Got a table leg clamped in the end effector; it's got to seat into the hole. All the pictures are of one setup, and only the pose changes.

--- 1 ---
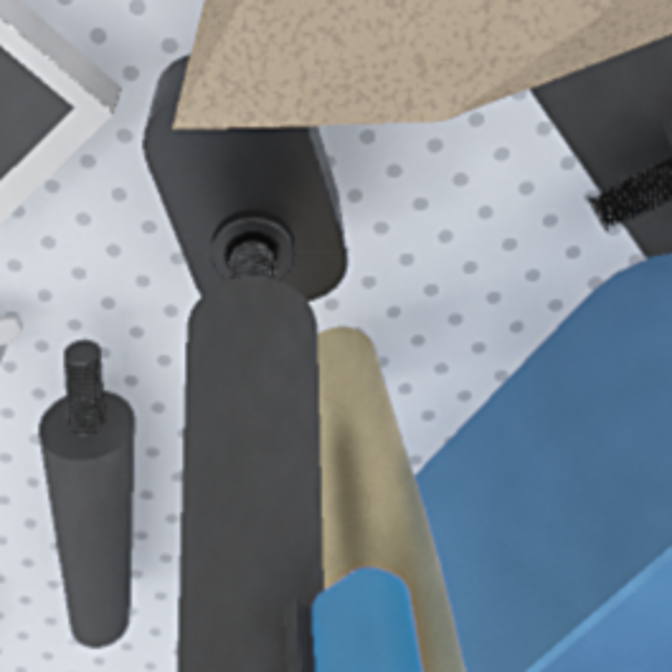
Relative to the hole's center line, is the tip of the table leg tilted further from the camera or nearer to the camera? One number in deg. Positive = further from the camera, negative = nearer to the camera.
0

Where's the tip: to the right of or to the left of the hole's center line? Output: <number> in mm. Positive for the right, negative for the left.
-0.1

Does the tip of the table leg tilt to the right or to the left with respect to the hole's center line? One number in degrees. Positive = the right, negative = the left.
0

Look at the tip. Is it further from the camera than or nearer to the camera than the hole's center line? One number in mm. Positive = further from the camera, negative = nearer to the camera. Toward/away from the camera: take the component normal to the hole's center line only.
-0.2

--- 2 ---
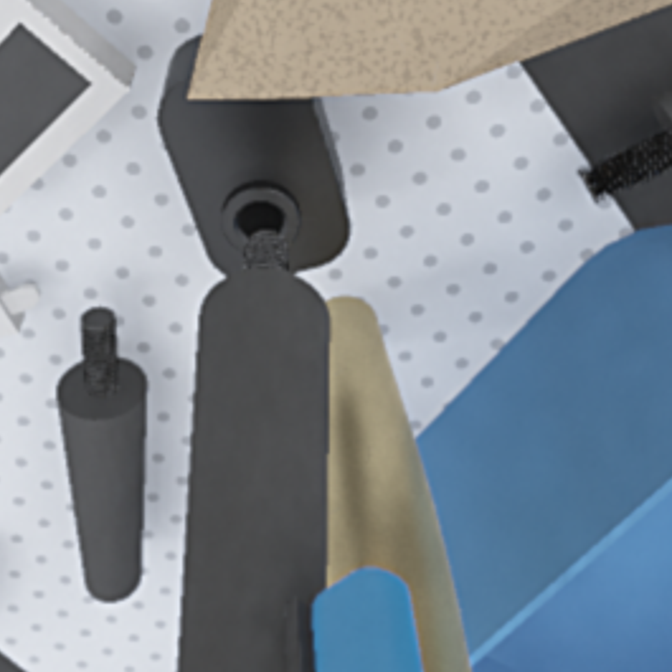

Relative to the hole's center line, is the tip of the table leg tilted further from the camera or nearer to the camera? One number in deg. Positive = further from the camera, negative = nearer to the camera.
-1

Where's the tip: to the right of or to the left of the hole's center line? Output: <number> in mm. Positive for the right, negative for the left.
1.4

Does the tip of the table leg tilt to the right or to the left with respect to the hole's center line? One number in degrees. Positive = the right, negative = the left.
1

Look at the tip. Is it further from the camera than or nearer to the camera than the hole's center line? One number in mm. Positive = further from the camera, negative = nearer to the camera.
-3.3

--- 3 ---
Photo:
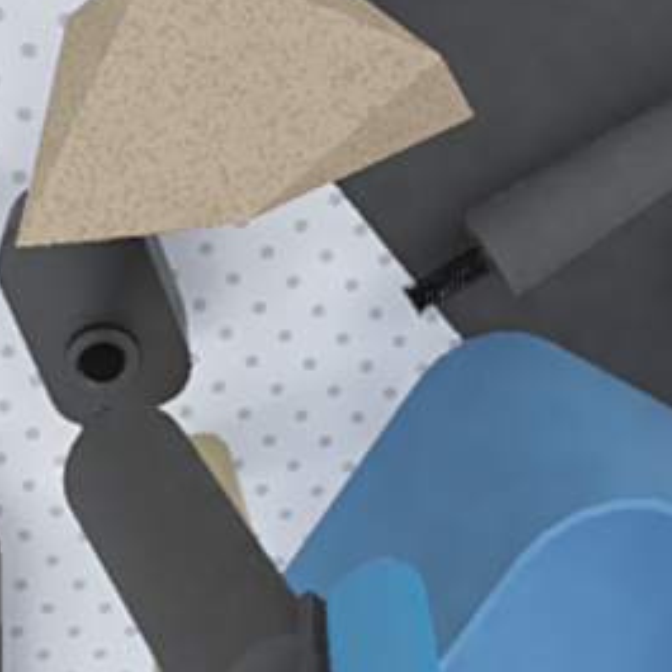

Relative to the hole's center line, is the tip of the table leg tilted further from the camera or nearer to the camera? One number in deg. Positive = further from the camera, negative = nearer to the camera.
16

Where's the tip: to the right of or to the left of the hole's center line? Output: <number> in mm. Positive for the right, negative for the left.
0.7

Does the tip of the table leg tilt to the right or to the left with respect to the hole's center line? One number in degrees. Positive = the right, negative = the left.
-13

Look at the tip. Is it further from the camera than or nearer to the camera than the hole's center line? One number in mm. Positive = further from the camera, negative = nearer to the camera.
3.3
